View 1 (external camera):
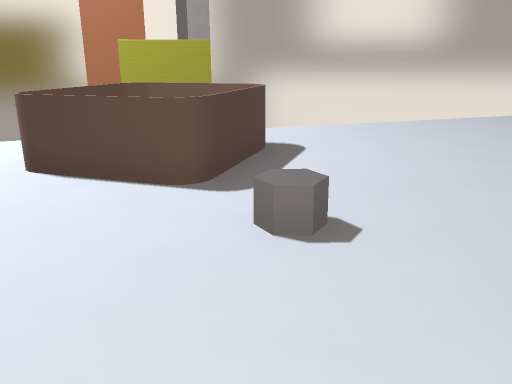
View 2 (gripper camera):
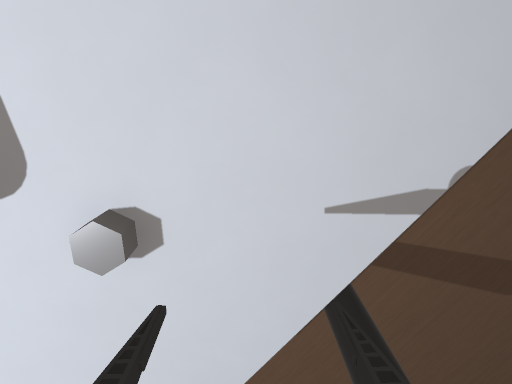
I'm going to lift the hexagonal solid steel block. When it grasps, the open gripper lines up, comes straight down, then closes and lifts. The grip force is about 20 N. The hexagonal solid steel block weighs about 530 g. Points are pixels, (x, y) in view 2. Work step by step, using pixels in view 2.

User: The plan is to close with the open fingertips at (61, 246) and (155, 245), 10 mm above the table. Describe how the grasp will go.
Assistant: Way in: clear.
The fingers overlap it by 26 mm from their tips.
Width at the pads: 46 mm
Once gripped, the pads press on it head-on.
Weight: about 530 g
Center of mass: (105, 241), 8 mm horizontally from the middle of where it's gripped
The pads can hold that.
Answer: It's held firmly, and lifts cleanly.
